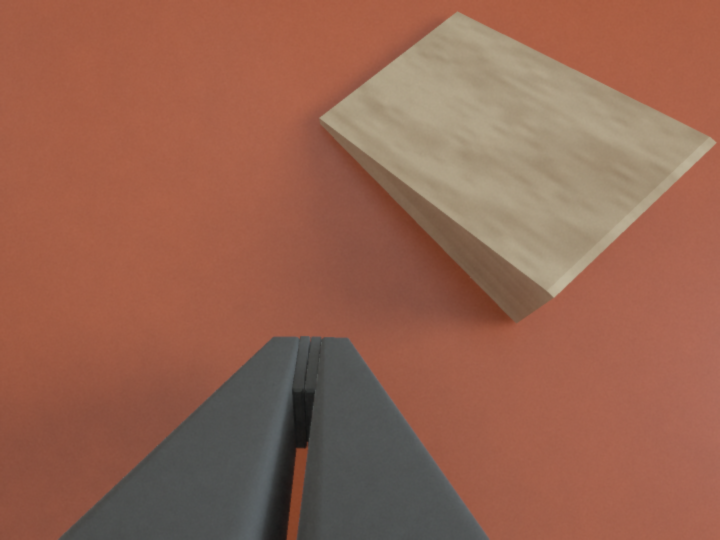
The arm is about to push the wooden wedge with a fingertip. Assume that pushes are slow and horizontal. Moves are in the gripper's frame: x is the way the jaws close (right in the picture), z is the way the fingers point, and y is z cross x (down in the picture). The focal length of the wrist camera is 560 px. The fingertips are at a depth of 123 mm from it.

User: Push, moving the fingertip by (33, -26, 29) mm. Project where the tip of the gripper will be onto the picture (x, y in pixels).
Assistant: (456, 205)

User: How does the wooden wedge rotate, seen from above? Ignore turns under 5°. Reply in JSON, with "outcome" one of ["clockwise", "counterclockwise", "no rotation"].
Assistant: {"outcome": "no rotation"}
